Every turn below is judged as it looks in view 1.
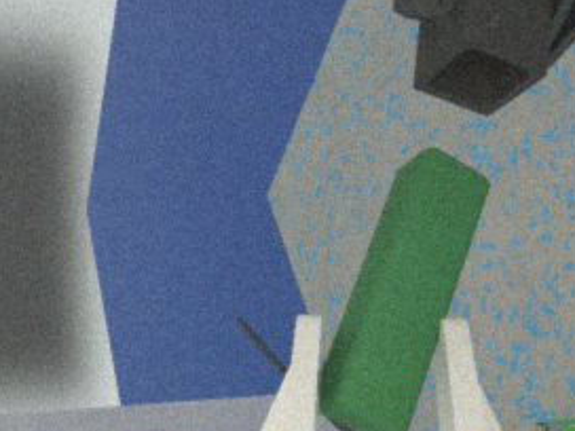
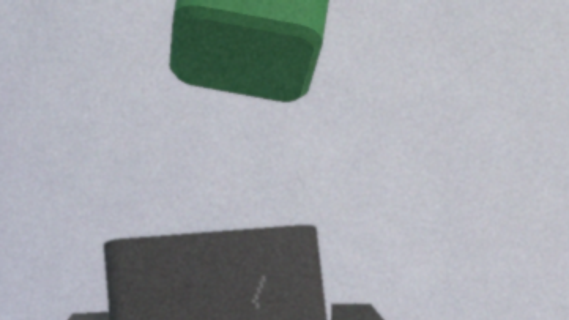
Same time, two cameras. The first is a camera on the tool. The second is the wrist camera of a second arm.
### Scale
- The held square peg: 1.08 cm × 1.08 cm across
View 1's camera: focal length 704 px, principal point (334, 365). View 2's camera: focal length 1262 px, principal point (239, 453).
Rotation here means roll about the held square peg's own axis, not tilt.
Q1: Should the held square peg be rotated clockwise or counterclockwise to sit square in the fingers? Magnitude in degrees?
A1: 23.9° counterclockwise
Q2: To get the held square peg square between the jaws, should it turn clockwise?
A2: No
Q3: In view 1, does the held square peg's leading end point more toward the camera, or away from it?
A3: Away
